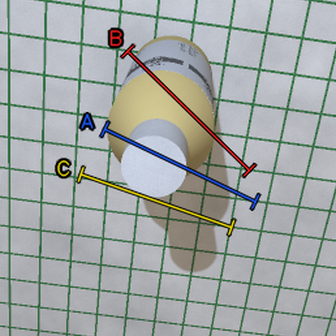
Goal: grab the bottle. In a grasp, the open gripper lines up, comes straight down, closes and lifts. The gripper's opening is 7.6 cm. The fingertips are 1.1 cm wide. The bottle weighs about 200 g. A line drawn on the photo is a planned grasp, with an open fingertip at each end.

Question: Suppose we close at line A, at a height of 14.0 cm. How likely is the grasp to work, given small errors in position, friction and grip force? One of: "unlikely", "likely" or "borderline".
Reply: likely
